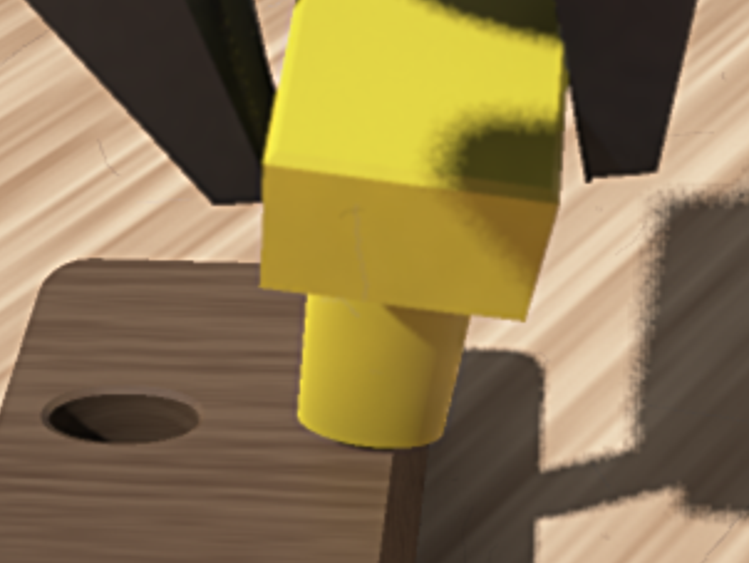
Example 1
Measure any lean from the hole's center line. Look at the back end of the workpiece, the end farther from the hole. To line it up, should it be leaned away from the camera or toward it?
Away
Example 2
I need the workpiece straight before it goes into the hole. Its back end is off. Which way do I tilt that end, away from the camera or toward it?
Away from the camera.
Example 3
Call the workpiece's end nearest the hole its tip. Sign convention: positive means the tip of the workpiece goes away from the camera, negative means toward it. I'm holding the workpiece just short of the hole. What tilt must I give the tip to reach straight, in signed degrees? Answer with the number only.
-11
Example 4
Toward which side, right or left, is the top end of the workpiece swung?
right
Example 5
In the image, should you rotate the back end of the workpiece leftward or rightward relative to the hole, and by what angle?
Leftward, 7°
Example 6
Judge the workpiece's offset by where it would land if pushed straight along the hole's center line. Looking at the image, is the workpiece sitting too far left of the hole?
No
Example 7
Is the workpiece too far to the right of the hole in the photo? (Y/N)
Y
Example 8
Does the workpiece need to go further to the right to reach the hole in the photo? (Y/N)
N
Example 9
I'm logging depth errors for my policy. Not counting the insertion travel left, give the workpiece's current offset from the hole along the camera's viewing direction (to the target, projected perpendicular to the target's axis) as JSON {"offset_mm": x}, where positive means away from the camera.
{"offset_mm": -14.8}
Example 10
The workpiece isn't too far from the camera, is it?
No, it isn't.
